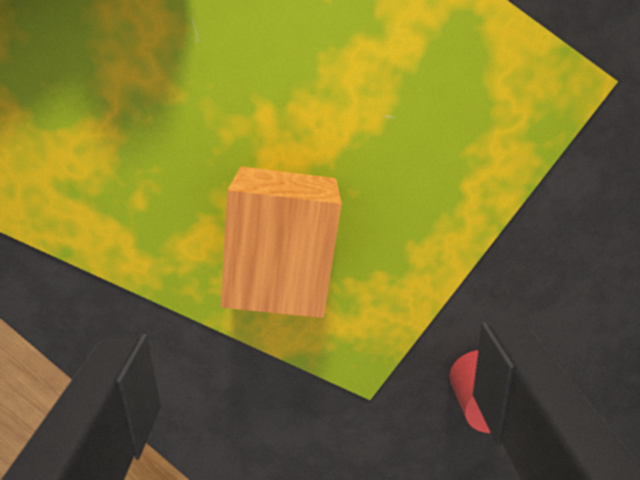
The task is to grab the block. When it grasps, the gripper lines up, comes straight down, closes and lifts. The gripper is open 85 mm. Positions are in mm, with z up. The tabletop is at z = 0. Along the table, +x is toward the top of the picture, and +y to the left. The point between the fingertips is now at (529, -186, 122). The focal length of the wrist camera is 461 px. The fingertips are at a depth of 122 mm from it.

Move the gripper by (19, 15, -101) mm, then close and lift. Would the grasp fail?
No

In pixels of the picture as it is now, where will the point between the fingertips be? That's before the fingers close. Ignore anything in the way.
(279, 188)
